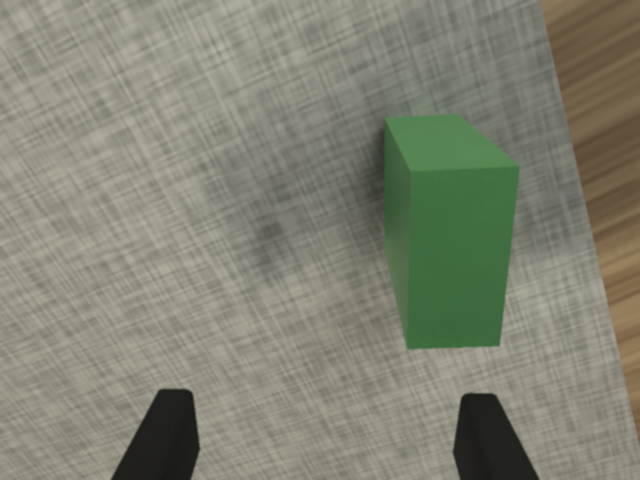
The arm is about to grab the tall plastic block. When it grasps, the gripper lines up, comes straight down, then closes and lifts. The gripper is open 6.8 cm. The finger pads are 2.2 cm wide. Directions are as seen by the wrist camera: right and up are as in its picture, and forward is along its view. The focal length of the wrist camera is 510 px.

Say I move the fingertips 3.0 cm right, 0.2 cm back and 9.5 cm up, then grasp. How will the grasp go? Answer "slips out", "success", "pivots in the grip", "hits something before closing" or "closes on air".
closes on air

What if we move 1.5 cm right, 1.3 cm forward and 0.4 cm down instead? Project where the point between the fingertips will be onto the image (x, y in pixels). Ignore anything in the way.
(377, 422)

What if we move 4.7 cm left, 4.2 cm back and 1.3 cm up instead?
(64, 435)

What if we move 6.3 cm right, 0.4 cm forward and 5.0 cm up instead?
(558, 233)

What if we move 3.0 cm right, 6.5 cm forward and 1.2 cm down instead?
(402, 393)
